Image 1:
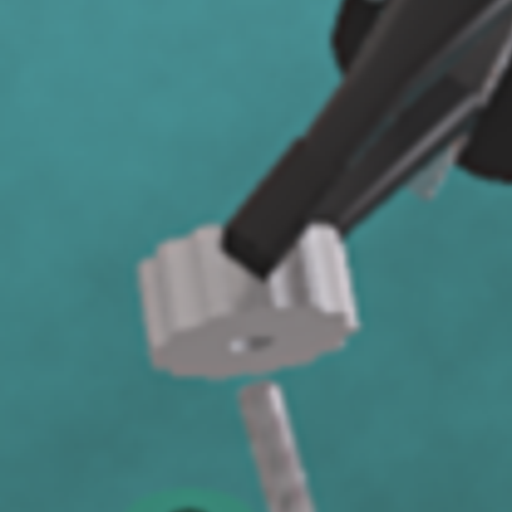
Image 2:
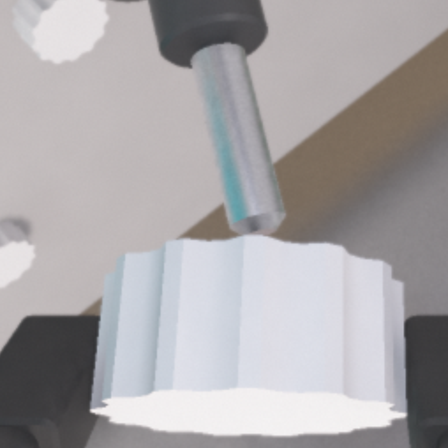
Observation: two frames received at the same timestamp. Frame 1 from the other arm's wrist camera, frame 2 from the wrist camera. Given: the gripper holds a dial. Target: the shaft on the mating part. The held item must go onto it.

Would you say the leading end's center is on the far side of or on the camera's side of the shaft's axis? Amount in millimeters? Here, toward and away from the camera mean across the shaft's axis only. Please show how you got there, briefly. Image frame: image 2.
Image 2: leading end at (256, 286), shaft at (260, 233)
Image 1: leading end at (253, 343), shaft at (255, 383)
Let g be the gap along the axis, d the offset away from image 2's camera, and s the offset to the right in image 2
s ≈ -1.9 mm
In image 2 it looks 5.9 mm out along the axis: 0.98 g + 0.22 d = 5.9
In image 1 it looks 1.4 mm across the axis (right is positive): -0.99 d + 0.14 s = 1.4
Solving: g = 6.4 mm, d = -1.7 mm
Final answer: 1.7 mm to the camera's side
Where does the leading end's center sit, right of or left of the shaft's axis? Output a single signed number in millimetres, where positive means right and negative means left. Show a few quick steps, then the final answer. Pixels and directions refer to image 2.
Leading end at (256, 286), shaft at (260, 233)
Gap along the axis ≈ 6.4 mm
Pushed straight on, it lands at (243, 234)
Its miss has a component of 16.5 px left
Scale that way ≈ 8.45 px/mm
Offset = 16.5 / 8.45 = 2.0 mm
Final answer: -2.0
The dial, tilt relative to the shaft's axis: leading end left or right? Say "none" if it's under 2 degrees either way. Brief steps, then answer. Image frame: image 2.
Leading end at (256, 286)
10 mm back along its center line: (252, 372)
If it were straight, that would be at (276, 371)
The difference has a component of 22.7 px left
At about 8.93 px/mm, that's 22.7 / 8.93 = 2.5 mm
Its tail end leans asin(2.5 / 10) = 14° that way, so its leading end points right
Final answer: Right
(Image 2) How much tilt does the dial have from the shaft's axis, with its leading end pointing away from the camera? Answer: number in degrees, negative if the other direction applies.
+9
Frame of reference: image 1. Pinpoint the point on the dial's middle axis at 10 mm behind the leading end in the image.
(243, 287)
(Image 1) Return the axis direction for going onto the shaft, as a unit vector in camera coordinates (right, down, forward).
[0.27, 0.96, 0.01]
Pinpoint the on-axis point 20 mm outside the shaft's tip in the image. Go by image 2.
(300, 398)
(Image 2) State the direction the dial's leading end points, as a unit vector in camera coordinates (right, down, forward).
[0.00, -0.93, 0.37]
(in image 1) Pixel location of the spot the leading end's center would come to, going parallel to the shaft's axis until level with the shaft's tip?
(263, 381)
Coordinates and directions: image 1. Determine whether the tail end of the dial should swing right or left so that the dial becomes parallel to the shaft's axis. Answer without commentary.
Left
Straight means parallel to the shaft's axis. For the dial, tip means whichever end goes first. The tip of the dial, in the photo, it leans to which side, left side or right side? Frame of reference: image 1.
left
